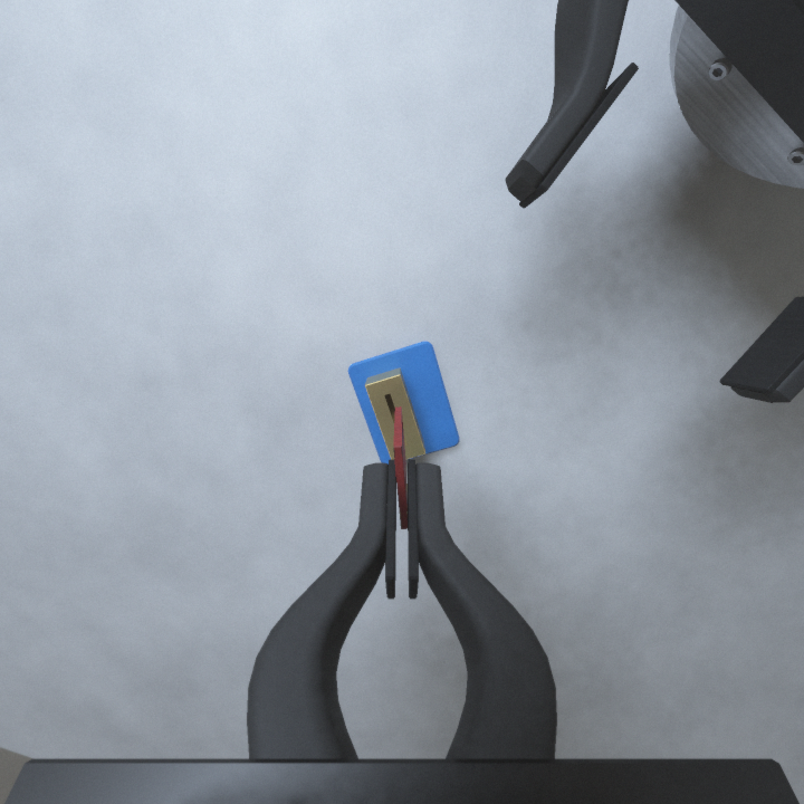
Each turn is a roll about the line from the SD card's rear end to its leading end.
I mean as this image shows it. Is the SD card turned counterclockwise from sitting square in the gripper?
yes
